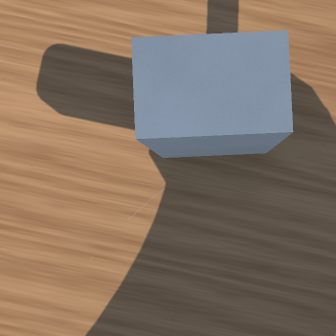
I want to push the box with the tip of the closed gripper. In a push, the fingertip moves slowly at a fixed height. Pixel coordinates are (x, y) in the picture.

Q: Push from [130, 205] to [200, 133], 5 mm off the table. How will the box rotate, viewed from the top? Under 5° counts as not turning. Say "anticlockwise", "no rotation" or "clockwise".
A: clockwise
